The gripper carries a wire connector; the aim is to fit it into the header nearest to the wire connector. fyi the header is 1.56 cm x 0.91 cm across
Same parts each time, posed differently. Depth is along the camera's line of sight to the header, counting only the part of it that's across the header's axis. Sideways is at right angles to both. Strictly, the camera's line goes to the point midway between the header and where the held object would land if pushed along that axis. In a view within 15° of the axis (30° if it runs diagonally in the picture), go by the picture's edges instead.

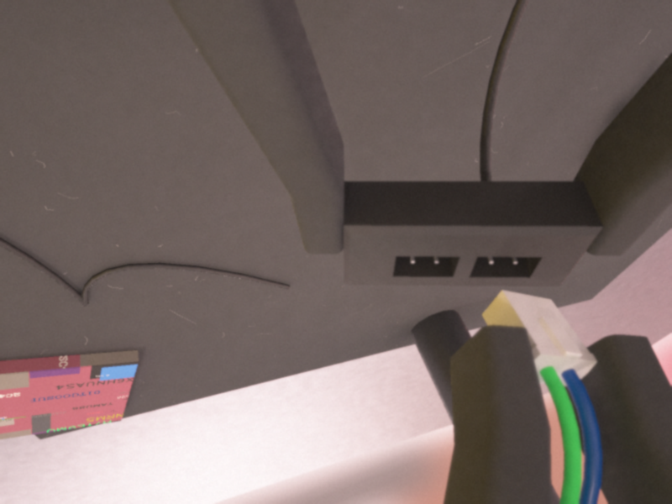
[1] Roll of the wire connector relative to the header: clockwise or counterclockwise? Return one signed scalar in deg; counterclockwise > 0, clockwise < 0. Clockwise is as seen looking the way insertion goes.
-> -24
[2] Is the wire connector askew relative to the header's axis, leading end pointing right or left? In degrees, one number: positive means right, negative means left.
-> -15
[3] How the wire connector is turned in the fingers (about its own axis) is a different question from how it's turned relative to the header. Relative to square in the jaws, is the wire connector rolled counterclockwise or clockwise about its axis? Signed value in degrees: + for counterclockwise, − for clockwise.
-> -13
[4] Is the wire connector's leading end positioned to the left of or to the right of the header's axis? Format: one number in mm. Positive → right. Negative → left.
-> 0
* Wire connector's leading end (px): [516, 306]
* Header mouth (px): [504, 267]
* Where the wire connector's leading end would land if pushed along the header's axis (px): [507, 273]

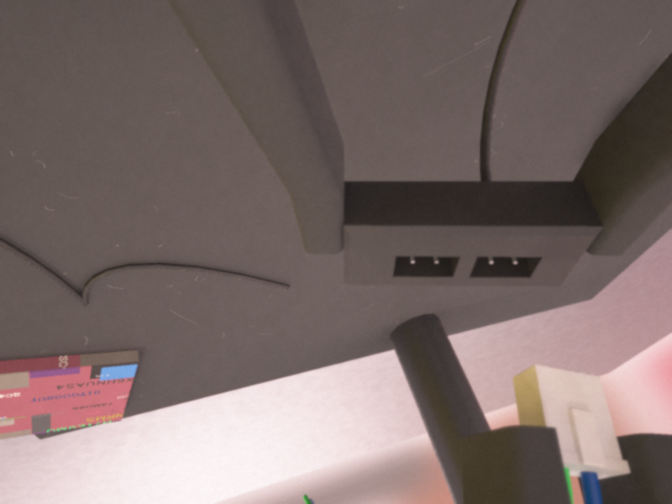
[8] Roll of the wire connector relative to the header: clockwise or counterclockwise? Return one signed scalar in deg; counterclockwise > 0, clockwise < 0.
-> -14
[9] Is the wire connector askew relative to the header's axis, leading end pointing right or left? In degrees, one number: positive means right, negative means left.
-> 4
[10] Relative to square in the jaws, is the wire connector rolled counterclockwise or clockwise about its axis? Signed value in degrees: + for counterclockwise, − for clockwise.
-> 0
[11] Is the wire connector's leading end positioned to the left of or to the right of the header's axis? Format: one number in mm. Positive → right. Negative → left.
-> 4
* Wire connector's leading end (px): [554, 376]
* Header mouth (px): [504, 267]
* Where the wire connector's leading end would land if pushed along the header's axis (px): [524, 272]

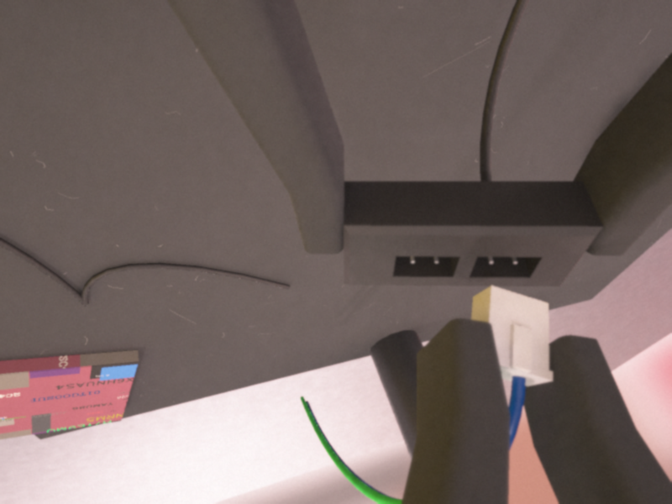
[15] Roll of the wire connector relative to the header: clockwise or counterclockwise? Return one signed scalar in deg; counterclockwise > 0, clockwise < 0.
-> -16
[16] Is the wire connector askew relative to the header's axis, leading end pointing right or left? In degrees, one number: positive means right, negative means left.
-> 14
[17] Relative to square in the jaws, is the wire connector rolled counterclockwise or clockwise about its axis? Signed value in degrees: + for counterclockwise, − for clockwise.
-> 1
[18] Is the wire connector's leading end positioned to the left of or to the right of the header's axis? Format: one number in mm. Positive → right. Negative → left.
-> -1
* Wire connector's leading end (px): [509, 299]
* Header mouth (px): [504, 267]
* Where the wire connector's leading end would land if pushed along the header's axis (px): [503, 274]
